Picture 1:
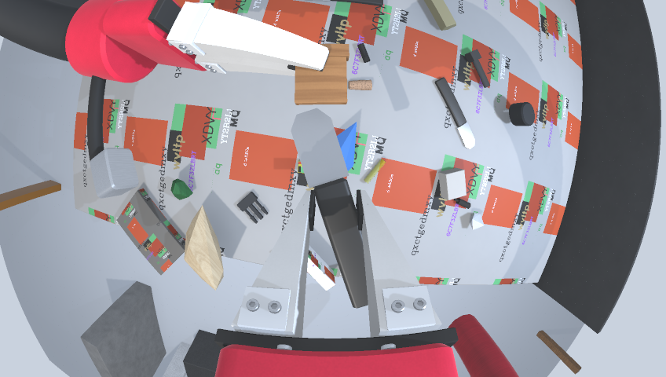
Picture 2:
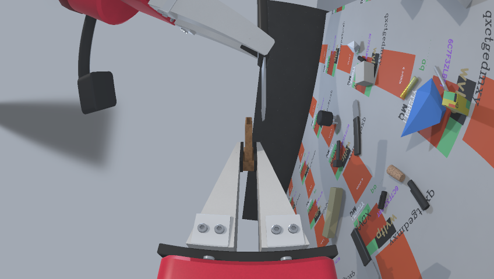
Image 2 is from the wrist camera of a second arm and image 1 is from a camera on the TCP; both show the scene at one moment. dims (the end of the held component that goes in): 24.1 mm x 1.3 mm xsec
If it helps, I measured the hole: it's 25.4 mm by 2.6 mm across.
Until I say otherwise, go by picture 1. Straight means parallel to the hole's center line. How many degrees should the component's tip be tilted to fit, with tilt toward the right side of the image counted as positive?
17°

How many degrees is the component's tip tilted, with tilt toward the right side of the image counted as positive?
-17°

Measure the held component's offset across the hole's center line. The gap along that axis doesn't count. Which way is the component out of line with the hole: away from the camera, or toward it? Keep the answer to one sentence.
It is out of line away from the camera.

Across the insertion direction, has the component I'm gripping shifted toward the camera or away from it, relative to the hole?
It has shifted away from the camera.
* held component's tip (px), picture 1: (306, 111)
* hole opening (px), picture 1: (321, 103)
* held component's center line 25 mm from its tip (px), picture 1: (319, 152)
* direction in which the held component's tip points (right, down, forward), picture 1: [-0.30, -0.95, -0.11]
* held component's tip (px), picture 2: (263, 120)
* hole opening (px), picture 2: (248, 120)
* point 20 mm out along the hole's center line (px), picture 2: (248, 93)
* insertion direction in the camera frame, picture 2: [0.00, 0.95, 0.30]
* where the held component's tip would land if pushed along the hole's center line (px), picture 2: (263, 123)
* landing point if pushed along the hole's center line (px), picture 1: (306, 108)

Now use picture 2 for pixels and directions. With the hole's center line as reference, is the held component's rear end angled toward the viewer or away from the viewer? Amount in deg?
17° away

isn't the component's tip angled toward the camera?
yes
